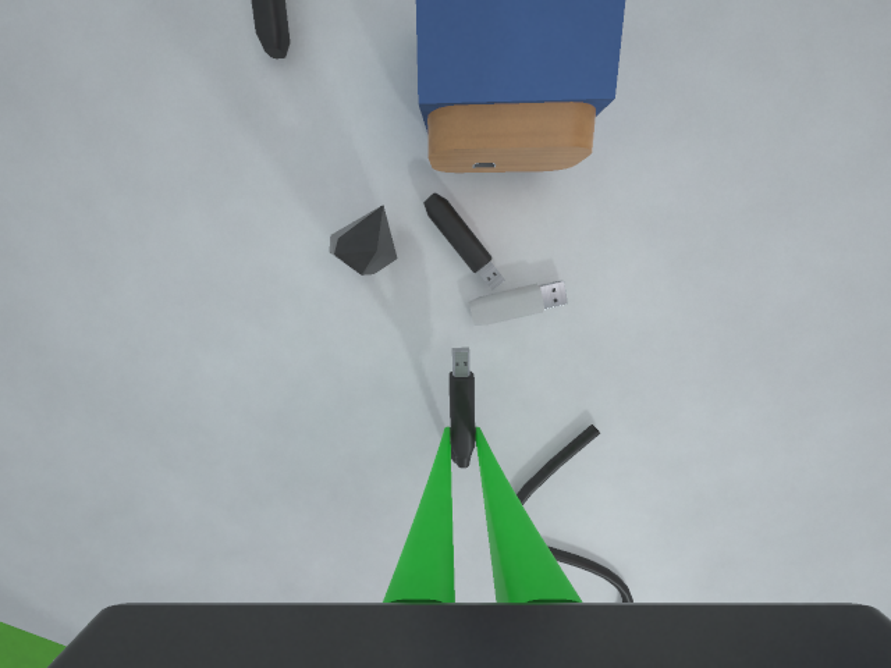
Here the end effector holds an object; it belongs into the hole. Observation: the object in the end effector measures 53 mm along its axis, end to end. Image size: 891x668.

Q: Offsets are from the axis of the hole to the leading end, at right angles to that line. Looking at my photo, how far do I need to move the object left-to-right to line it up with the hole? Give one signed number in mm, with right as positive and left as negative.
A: +9.0 mm

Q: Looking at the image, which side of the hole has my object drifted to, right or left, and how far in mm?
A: Left, 9.0 mm

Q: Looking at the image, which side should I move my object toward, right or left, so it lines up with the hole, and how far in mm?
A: Right, 9.0 mm

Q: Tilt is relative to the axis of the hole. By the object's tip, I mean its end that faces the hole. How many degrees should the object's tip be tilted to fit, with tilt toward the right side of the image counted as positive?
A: 2°

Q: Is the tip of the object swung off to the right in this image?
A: No.

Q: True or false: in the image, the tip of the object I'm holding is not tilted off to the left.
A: False
